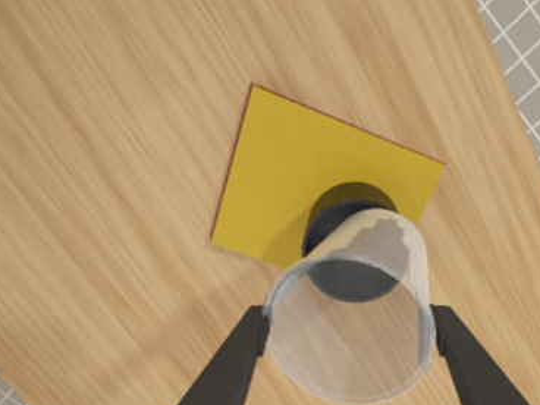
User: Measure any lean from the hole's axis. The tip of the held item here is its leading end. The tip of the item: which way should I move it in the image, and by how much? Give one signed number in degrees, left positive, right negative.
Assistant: 13°
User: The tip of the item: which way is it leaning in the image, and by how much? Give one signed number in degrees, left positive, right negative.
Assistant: -13°
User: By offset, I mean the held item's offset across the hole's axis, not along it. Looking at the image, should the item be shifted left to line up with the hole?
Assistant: Yes
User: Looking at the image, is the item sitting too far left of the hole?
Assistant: No
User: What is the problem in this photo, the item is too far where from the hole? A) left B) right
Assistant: B
